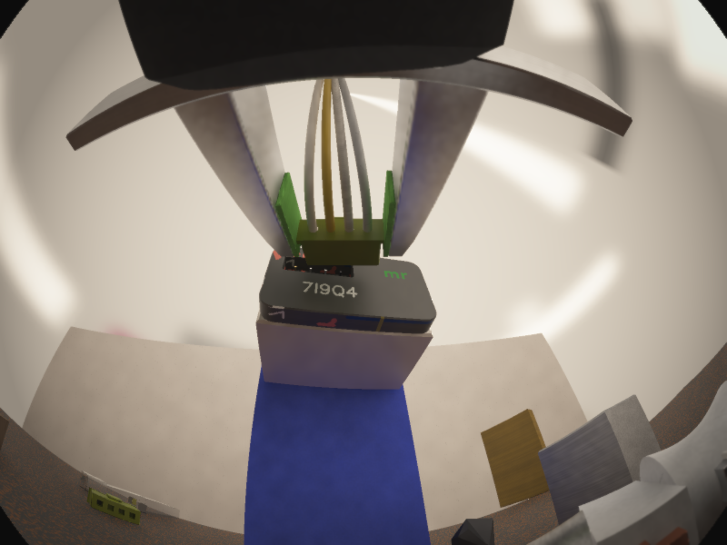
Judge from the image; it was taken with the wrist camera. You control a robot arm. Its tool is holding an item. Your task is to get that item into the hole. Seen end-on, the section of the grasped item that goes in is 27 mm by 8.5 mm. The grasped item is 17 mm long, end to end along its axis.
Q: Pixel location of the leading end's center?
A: (343, 256)
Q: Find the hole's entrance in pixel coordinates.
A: (318, 266)
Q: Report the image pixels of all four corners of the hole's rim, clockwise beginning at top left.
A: (285, 255), (352, 263), (354, 277), (281, 269)
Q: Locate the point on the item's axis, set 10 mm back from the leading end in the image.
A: (341, 240)
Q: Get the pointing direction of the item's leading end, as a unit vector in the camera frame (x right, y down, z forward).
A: [0.00, 0.49, 0.87]
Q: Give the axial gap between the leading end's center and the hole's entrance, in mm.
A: 6.0
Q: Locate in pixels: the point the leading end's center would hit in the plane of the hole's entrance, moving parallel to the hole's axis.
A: (340, 268)
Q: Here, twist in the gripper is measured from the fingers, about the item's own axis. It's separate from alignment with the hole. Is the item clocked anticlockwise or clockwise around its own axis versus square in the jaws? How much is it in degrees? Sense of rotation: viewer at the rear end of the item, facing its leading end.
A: 0°
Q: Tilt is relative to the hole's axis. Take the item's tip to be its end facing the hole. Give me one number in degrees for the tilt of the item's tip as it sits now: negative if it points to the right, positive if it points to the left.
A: -11°
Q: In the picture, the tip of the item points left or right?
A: right
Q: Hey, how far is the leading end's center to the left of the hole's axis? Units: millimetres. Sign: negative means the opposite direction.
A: -8.6
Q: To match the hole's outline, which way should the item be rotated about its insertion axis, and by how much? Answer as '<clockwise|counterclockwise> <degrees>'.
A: counterclockwise 2
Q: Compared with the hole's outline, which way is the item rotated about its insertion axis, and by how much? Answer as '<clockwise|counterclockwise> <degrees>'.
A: clockwise 2
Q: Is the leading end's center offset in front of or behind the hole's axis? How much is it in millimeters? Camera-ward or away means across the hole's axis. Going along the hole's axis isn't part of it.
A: 0.9 mm behind
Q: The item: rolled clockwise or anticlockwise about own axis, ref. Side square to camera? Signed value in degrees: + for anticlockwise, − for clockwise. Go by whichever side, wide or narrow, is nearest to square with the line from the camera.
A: -8
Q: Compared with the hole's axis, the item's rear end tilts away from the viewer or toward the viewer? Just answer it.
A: Toward
